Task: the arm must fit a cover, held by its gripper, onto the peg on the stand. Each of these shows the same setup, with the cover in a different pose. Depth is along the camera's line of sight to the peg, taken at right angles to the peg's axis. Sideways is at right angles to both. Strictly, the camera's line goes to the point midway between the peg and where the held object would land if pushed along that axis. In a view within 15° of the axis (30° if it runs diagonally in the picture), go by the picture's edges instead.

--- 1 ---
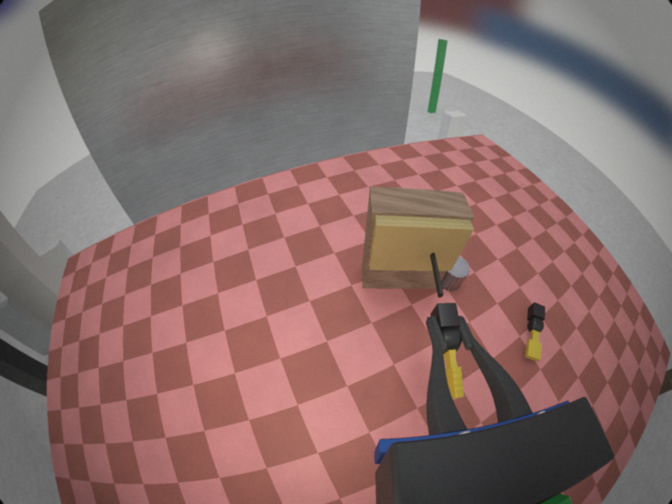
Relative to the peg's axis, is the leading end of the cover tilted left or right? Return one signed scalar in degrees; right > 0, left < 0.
0
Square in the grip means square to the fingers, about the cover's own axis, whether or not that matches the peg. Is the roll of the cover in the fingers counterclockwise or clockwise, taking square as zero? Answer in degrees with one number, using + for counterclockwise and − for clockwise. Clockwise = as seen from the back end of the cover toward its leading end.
0
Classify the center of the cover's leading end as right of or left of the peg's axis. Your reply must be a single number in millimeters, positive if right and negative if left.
0
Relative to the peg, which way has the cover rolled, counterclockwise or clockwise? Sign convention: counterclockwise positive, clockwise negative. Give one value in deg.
0
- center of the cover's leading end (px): (442,308)
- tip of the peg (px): (440,295)
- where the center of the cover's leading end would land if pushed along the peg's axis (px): (440,295)
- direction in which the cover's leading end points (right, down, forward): [0.04, -0.79, 0.61]

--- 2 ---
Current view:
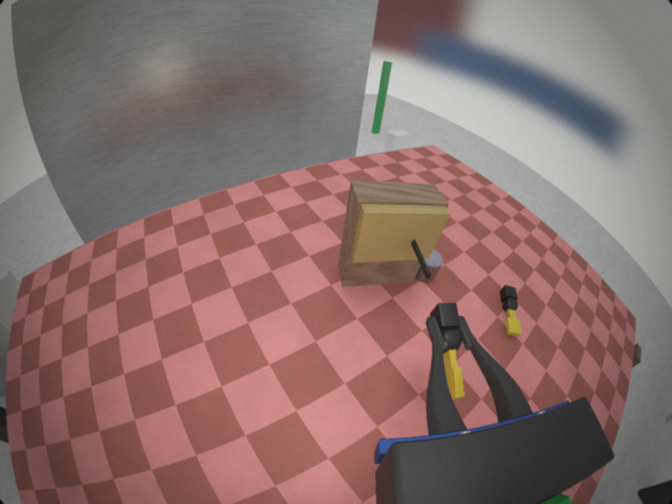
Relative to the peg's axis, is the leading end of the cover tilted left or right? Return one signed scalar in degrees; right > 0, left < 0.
12
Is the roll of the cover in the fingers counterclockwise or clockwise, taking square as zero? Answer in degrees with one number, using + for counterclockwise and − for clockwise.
-4
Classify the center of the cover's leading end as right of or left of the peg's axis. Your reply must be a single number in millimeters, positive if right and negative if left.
0
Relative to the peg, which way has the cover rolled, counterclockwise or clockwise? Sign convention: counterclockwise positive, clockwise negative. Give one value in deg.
3
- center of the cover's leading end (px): (442,308)
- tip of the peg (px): (428,276)
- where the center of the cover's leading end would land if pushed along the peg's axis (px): (429,276)
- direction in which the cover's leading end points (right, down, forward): [0.04, -0.79, 0.61]

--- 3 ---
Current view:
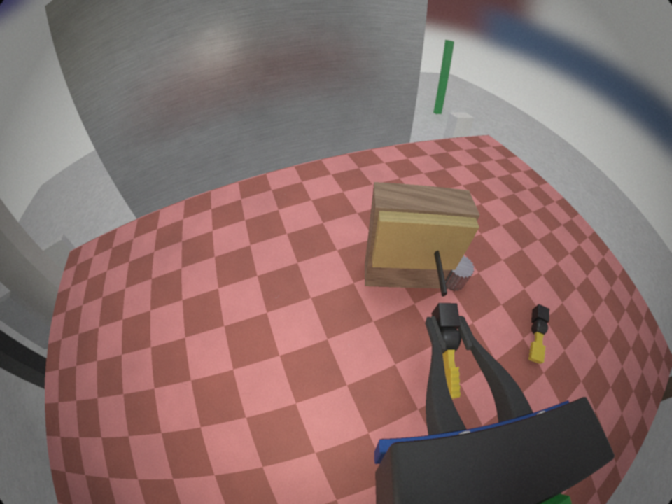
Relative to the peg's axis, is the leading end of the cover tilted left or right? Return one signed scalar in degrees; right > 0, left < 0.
2
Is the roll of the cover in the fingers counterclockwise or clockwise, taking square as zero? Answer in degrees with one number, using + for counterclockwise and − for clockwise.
0
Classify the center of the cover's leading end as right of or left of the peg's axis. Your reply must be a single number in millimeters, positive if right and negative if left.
-1
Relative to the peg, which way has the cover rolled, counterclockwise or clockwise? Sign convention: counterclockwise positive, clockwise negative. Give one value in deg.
0
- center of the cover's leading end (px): (444,308)
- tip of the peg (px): (444,294)
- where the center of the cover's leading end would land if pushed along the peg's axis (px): (442,297)
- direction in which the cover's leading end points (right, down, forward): [0.10, -0.79, 0.61]

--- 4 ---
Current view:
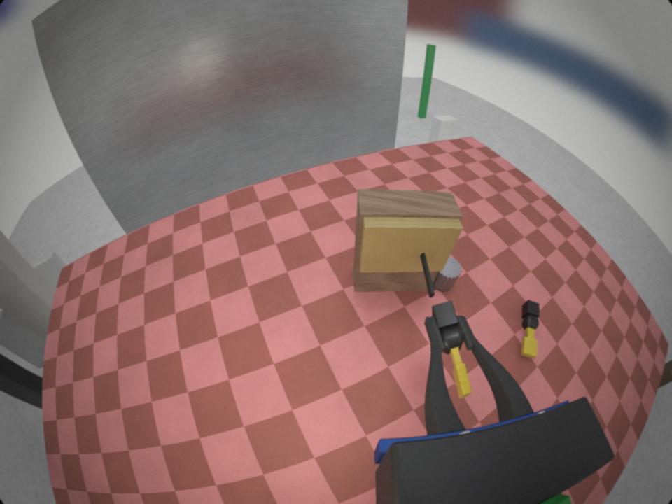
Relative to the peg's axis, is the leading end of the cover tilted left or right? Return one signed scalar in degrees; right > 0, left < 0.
-5
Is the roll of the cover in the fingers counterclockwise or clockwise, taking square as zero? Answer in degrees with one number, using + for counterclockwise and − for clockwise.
17
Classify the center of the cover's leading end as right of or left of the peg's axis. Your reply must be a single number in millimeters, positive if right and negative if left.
4
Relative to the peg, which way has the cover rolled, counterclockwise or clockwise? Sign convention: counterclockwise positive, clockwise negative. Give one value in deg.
17
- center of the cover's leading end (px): (441,308)
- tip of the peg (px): (431,295)
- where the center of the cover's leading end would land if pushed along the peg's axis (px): (438,295)
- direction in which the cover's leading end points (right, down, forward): [-0.06, -0.73, 0.68]

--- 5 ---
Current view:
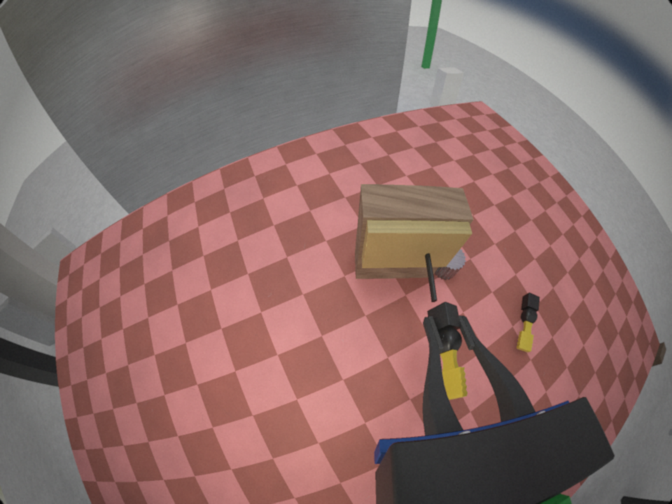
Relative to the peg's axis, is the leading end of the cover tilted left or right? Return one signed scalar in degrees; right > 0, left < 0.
-2
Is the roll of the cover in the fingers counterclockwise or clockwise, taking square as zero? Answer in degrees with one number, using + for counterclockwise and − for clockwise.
-31
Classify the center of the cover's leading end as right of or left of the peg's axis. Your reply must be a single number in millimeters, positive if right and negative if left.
4
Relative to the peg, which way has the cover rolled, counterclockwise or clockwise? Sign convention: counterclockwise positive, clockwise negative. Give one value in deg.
-31
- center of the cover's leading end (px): (442,308)
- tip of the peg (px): (434,301)
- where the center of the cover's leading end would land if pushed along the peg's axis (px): (440,299)
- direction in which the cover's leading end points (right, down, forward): [0.04, -0.79, 0.61]

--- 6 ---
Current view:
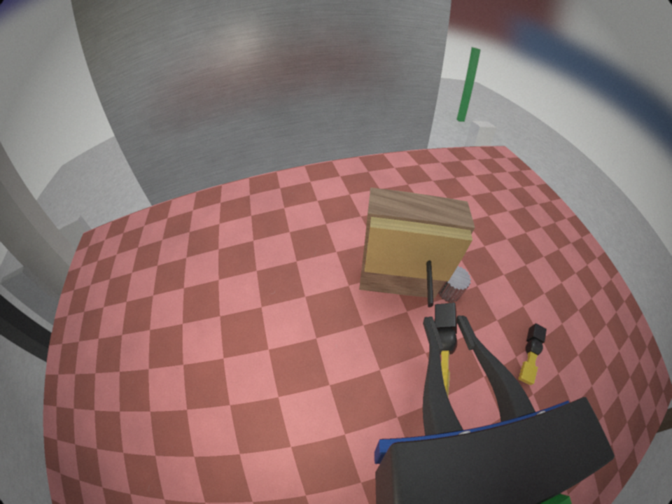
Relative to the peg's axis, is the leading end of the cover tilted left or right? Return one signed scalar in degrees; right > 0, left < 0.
2
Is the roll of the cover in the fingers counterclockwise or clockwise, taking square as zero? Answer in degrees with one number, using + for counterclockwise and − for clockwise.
26
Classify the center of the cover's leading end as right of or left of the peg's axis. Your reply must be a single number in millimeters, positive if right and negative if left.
9
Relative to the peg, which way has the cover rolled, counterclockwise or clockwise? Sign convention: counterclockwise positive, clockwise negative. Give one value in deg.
25
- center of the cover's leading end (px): (446,308)
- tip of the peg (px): (430,305)
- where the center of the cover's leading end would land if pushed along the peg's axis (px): (446,306)
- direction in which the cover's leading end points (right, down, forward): [0.18, -0.82, 0.55]

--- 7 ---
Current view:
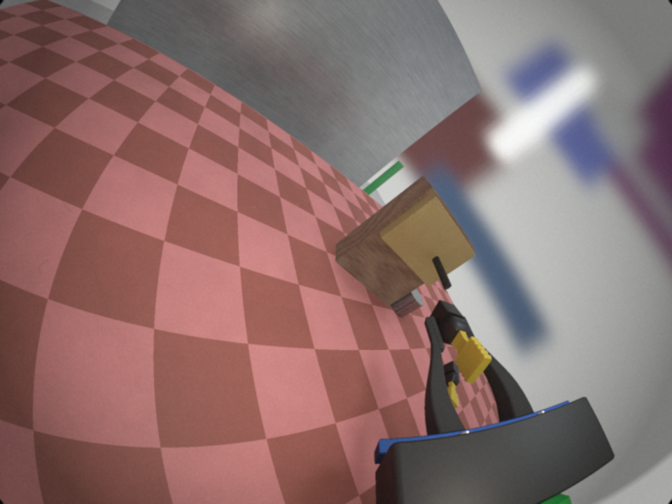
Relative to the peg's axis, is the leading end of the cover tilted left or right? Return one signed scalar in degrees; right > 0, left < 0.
-10
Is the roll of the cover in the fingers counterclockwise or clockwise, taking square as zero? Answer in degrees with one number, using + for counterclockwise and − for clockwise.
-20
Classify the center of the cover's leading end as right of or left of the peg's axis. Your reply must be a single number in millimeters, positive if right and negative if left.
-9
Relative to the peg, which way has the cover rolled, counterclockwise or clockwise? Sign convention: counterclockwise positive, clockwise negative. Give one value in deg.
25
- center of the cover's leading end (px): (441,312)
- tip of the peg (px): (447,287)
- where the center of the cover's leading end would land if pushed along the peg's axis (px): (434,293)
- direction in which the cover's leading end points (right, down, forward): [0.01, -0.29, 0.96]

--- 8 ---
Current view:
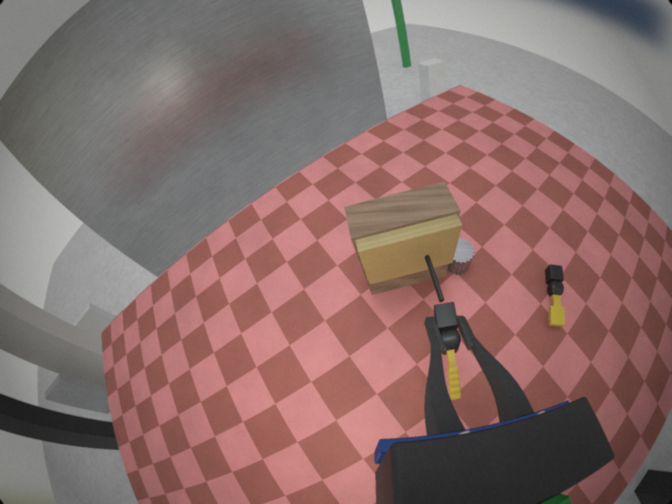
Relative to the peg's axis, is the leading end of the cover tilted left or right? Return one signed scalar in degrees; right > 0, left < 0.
7
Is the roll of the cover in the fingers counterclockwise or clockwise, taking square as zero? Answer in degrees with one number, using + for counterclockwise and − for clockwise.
19
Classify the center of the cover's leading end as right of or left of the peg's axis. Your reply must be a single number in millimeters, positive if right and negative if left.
0
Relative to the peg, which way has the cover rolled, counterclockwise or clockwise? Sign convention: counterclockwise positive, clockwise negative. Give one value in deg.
5
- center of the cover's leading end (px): (443,308)
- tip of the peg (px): (441,300)
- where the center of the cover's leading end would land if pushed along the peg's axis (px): (441,301)
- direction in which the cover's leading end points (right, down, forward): [0.04, -0.79, 0.61]
